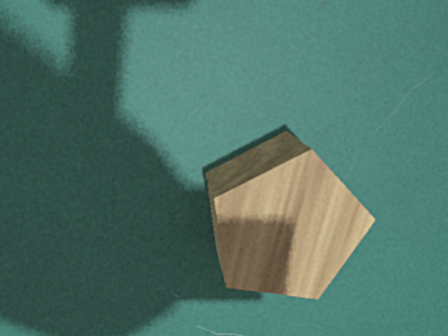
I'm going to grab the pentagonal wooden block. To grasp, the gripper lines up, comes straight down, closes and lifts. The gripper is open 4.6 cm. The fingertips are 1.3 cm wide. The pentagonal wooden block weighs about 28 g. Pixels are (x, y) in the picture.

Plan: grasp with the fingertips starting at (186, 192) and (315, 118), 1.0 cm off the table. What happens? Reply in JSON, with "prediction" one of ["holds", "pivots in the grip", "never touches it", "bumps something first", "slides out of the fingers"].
{"prediction": "holds"}
